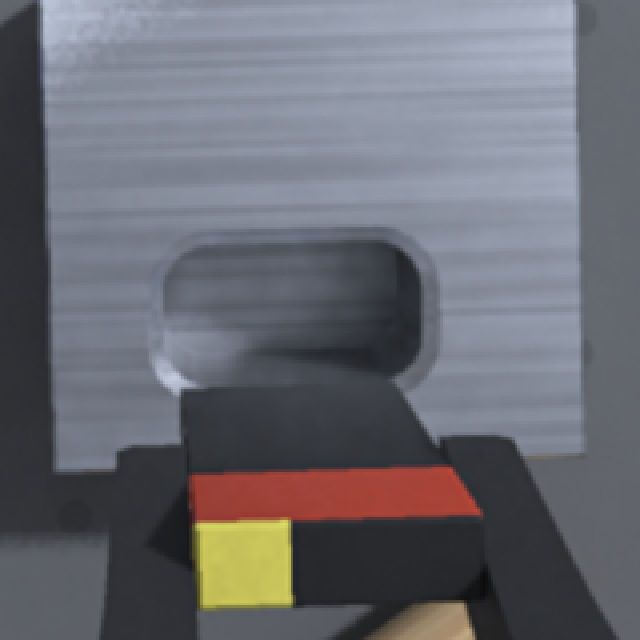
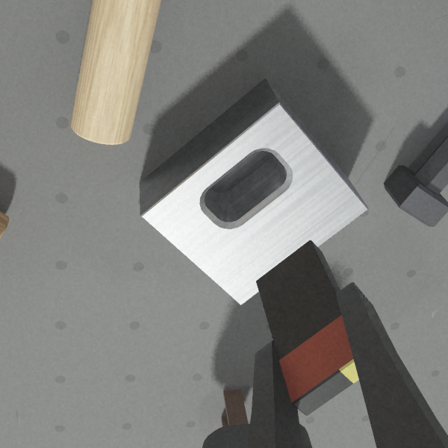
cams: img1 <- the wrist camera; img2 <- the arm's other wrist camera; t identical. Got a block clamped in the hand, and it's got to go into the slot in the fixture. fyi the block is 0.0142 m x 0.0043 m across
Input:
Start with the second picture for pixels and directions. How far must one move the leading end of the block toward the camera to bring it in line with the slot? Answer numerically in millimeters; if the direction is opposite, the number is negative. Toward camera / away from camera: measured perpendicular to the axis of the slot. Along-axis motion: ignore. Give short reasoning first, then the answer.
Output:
Leading end at (288, 266), slot at (246, 189)
Gap along the axis ≈ 38.1 mm
Pushed straight in, it lands at (256, 181)
Its miss has a component of 4.7 px toward the camera
Scale that way ≈ 3.44 px/mm
Offset = 4.7 / 3.44 = 1.4 mm
=> -1.4

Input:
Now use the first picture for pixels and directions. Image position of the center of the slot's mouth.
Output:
(294, 316)

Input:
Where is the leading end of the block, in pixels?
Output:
(288, 416)

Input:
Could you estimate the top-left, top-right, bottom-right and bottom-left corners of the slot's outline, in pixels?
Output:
(160, 248), (423, 240), (426, 384), (165, 392)

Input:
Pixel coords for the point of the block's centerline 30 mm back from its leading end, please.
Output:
(333, 545)

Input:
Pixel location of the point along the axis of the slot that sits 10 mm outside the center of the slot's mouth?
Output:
(304, 337)

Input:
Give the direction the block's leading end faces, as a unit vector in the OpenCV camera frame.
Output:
[-0.01, -0.05, 1.00]

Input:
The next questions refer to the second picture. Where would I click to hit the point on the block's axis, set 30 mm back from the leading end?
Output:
(328, 371)

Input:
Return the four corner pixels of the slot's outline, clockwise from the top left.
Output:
(197, 200), (265, 146), (294, 178), (228, 230)

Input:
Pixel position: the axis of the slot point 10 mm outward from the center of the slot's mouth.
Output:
(253, 208)

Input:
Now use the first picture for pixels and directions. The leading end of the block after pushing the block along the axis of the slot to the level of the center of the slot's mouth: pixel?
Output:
(253, 319)
